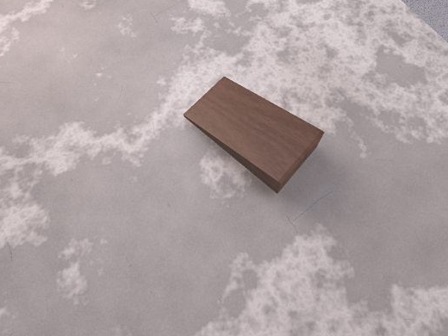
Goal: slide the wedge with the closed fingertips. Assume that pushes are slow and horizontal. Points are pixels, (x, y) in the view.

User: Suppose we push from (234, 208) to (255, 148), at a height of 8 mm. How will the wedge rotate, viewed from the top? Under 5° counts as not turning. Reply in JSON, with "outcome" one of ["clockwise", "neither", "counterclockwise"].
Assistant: {"outcome": "neither"}
